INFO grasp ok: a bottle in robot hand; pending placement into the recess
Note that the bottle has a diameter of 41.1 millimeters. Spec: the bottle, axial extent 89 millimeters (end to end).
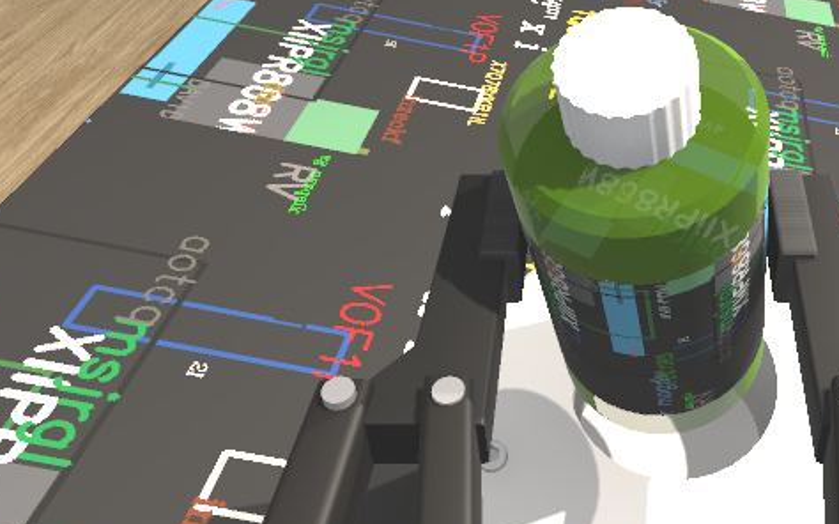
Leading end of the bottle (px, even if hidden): [663, 341]
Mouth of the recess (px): [673, 377]
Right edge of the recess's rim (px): [777, 386]
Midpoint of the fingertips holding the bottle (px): [646, 193]
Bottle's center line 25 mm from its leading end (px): [655, 282]
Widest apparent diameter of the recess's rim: 208 px
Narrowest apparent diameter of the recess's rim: 191 px
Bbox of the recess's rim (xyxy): [570, 287, 777, 479]
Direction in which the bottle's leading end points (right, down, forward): [0.09, 0.61, 0.79]
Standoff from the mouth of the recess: 17 mm
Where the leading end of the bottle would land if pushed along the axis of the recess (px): [661, 378]
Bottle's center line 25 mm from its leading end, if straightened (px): [667, 277]
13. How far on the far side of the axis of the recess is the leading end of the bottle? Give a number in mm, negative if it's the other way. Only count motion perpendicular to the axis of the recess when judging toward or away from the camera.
0
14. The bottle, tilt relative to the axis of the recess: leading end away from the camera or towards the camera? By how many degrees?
3° away
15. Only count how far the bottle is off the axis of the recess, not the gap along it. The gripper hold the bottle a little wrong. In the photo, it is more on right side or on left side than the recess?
Left side
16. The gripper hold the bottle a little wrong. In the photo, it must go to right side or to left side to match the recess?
Right side
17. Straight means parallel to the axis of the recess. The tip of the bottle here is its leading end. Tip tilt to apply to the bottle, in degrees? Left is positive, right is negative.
+5°
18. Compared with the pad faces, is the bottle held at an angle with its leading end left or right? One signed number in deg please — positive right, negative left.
5
